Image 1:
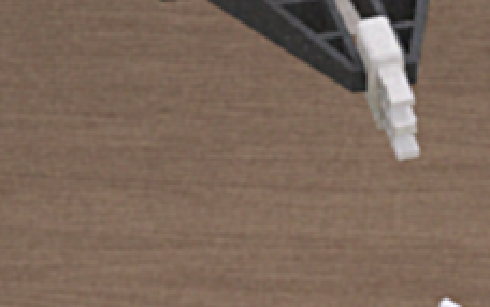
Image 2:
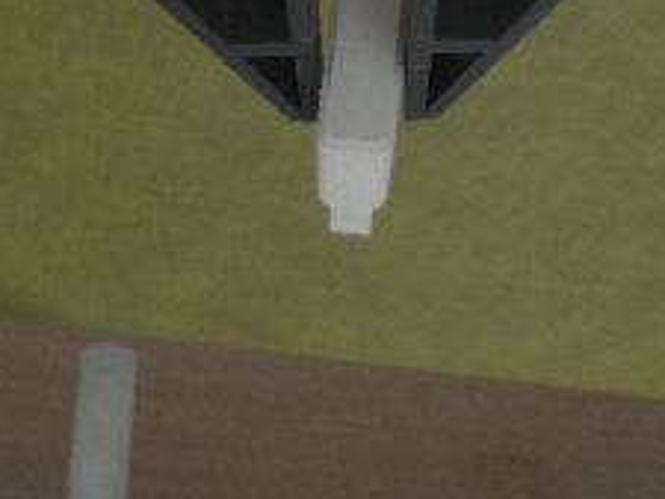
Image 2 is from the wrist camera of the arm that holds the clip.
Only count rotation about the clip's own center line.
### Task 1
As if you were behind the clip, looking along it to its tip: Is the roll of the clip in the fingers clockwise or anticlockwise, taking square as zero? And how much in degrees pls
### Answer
Clockwise, 6 deg
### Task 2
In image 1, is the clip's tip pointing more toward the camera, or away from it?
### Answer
Toward
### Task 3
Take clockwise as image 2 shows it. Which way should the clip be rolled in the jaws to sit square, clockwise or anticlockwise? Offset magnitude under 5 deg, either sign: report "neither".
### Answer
Anticlockwise
